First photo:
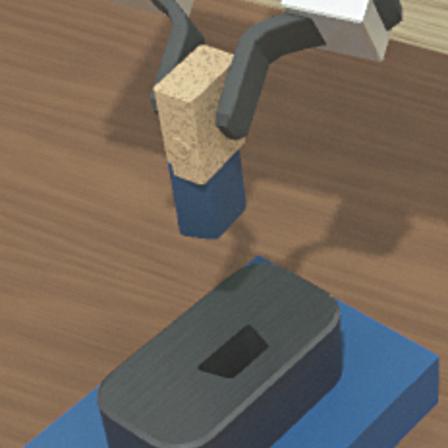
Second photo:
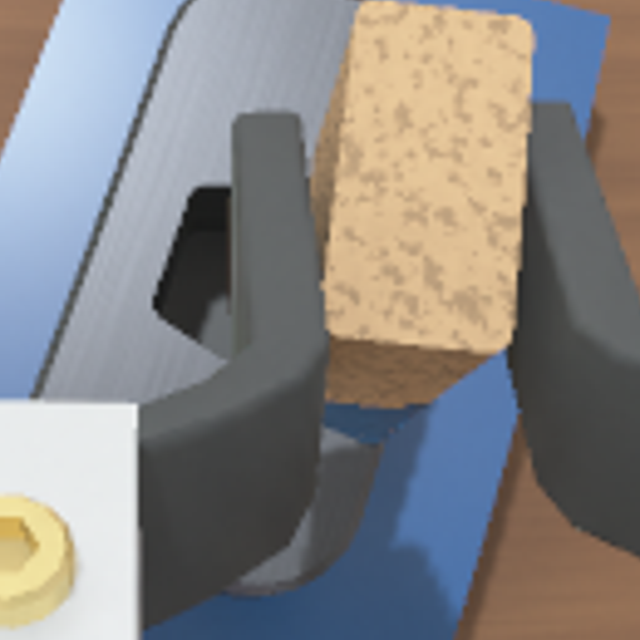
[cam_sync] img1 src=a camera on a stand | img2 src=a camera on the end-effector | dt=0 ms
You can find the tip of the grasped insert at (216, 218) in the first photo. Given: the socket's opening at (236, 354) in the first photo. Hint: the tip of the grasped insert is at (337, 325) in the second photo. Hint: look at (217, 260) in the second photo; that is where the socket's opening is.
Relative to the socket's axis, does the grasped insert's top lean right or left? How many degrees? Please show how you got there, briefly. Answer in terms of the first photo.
Bottom at (216, 218)
30 mm back along its center line: (201, 108)
If it were straight, that would be at (202, 109)
The difference has a component of 1.7 px left
At about 4.99 px/mm, that's 1.7 / 4.99 = 0.3 mm
Its top leans asin(0.3 / 30) = 1° that way, so its bottom points right
=> 1° left
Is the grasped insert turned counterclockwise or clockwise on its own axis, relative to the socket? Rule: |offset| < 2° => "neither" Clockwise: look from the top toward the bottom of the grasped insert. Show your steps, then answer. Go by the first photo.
Across its bottom, its midline runs from (201, 212) to (232, 224)
Matched to the socket, that would run from (202, 210) to (230, 225)
So it's rolled about 9° counterclockwise
=> Counterclockwise
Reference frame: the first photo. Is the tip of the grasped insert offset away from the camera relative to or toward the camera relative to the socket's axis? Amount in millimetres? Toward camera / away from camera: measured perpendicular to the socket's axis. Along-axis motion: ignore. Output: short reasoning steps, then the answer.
The first photo: bottom at (216, 218), socket at (236, 354)
The second photo: bottom at (337, 325), socket at (217, 260)
Let g be the gap along the axis, d the offset away from the first photo's camera, and s the offset to the right in the first photo
s ≈ -0.6 mm
In the first photo it looks 30.0 mm out along the axis: 0.68 g + 0.73 d = 30.0
In the second photo it looks -3.5 mm out along the axis: 0.23 g - 0.77 d - 0.6 s = -3.5
Solving: g = 29.3 mm, d = 13.8 mm
=> 13.8 mm away
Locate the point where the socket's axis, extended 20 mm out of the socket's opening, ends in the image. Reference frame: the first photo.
(228, 292)
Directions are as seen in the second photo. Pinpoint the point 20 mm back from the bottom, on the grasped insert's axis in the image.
(377, 262)
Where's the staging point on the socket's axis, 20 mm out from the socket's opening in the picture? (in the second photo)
(226, 203)
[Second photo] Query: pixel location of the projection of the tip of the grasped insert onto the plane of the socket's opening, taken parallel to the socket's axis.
(302, 386)
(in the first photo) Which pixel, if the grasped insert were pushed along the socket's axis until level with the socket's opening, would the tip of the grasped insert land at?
(228, 311)
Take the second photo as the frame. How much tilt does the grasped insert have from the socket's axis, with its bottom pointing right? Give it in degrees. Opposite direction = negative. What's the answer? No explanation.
-1
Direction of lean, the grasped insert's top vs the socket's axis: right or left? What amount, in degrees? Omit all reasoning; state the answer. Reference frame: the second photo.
1° right
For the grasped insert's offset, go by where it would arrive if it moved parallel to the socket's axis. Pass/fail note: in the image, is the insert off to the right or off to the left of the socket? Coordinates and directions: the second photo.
Off to the right
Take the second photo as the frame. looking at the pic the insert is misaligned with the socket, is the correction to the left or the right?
to the left
